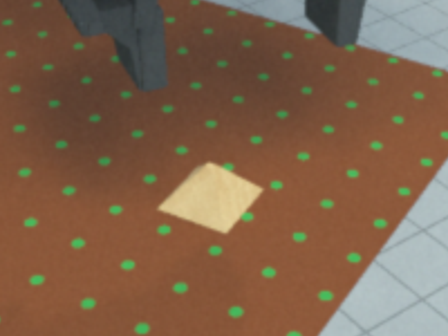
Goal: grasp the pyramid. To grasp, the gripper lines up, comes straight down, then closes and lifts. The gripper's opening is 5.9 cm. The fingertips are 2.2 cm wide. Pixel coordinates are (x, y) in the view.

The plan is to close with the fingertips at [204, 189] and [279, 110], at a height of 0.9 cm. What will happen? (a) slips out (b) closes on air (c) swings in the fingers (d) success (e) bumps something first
e
